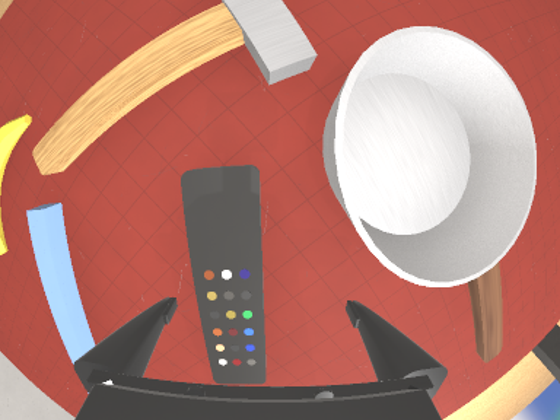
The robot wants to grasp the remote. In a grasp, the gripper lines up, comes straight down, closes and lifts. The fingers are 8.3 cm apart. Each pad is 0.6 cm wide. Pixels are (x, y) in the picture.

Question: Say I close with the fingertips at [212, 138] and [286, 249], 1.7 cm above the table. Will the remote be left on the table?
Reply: Yes
